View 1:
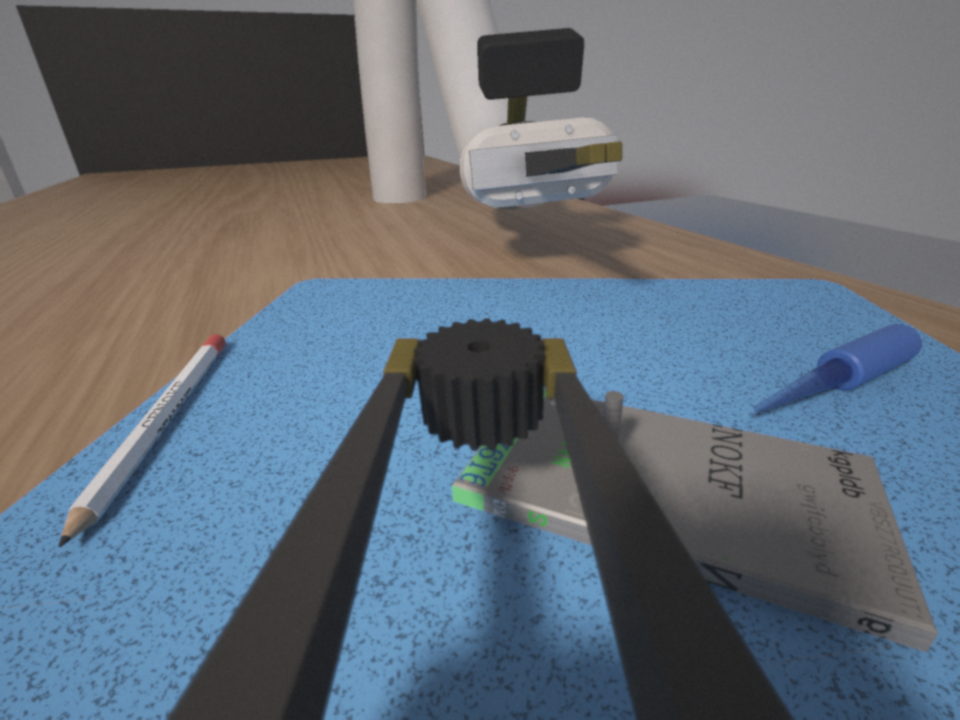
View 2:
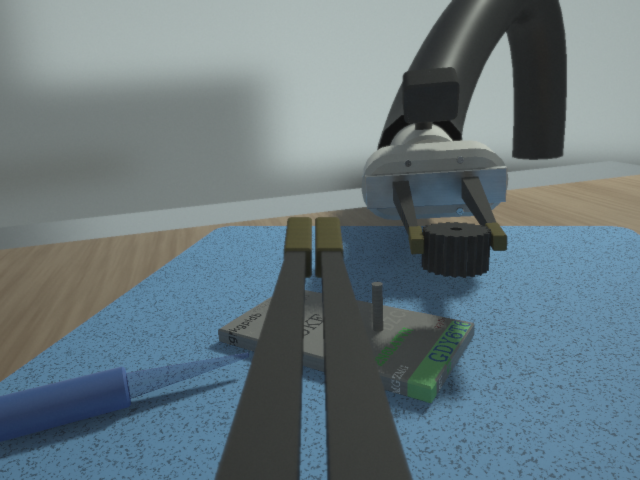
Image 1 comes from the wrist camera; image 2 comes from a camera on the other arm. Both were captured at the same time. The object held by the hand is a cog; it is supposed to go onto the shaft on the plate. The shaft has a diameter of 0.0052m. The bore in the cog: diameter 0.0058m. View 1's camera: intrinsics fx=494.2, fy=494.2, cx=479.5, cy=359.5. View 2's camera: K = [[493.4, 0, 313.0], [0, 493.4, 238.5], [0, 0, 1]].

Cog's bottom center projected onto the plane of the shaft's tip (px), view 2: [454, 274]
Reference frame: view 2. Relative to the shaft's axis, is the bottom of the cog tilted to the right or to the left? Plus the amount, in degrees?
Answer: Left, 1 degree
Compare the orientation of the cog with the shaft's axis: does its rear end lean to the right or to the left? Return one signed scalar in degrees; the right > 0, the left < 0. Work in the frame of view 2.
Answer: 1
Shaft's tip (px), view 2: [377, 283]
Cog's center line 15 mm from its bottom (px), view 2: [455, 237]
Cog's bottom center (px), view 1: [482, 411]
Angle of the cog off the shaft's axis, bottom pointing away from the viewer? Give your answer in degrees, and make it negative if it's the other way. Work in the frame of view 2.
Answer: -3
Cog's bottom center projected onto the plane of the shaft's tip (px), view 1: [483, 422]
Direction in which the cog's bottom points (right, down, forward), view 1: [0.05, 0.86, 0.50]
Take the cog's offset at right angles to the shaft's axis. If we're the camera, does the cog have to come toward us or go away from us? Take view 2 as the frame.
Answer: toward us
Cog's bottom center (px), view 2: [454, 267]
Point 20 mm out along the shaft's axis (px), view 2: [376, 244]
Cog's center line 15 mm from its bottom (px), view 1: [479, 362]
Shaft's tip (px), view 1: [614, 395]
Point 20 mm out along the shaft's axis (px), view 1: [621, 332]
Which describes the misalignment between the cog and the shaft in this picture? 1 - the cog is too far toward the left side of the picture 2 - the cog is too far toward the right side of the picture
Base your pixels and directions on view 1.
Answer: 1
